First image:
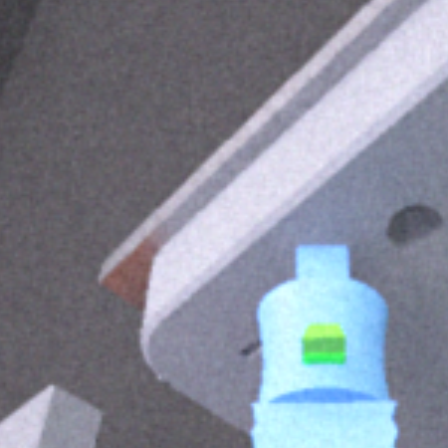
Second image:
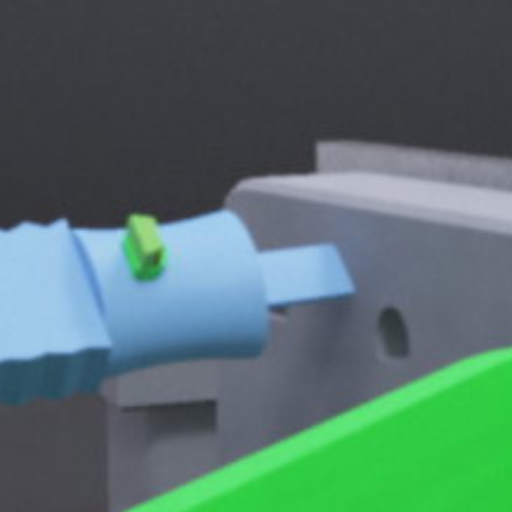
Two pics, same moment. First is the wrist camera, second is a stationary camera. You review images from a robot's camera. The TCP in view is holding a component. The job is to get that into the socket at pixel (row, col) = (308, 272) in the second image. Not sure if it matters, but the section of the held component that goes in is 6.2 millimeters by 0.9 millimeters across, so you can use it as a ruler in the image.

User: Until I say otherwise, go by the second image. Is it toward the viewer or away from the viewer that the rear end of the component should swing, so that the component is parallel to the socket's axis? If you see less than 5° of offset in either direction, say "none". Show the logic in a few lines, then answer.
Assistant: Tip at [343, 270]
30 mm back along its center line: [47, 310]
If it were straight, that would be at [47, 294]
The difference has a component of 2.4 px away from the viewer
At about 3.38 px/mm, that's 2.4 / 3.38 = 0.7 mm
Its rear end leans asin(0.7 / 30) = 1° that way, so its tip points toward the viewer
Answer: none
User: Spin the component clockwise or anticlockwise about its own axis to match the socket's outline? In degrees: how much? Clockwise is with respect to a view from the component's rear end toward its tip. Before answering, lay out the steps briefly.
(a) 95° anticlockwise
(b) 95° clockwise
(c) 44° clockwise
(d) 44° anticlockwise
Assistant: Across its tip, its midline runs from [332, 247] to [354, 294]
Matched to the socket, that would run from [330, 267] to [356, 273]
So it's rolled about 44° clockwise
Answer: d
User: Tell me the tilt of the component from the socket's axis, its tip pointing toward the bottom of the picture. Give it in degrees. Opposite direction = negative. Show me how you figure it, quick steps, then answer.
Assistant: Tip at [343, 270]
30 mm back along its center line: [47, 310]
If it were straight, that would be at [47, 294]
The difference has a component of 16.1 px toward the bottom of the picture
At about 10.86 px/mm, that's 16.1 / 10.86 = 1.5 mm
Its rear end leans asin(1.5 / 30) = 3° that way, so its tip points toward the top of the picture
Answer: -3
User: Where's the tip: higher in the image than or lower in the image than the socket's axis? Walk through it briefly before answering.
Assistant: Tip at [343, 270], socket at [272, 308]
Gap along the axis ≈ 0.2 mm
Pushed straight in, it lands at [344, 270]
Its miss has a component of 32.1 px toward the top of the picture
Scale that way ≈ 9.83 px/mm
Offset = 32.1 / 9.83 = 3.3 mm
Answer: Higher
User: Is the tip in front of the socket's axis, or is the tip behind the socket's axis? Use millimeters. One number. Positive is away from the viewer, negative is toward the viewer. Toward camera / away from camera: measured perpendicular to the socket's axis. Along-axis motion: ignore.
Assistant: -18.6
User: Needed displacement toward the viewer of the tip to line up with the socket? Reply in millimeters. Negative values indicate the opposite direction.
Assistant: -18.6
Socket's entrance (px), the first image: [259, 344]
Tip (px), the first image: [322, 248]
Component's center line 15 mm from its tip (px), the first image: [323, 341]
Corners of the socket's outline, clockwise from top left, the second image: [259, 299], [284, 306], [285, 318], [260, 311]
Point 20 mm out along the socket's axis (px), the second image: [90, 324]
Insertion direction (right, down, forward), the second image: [0.88, -0.04, 0.47]
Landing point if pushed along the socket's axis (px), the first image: [322, 247]
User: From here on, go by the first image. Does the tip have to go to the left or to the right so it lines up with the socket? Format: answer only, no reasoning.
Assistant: Left
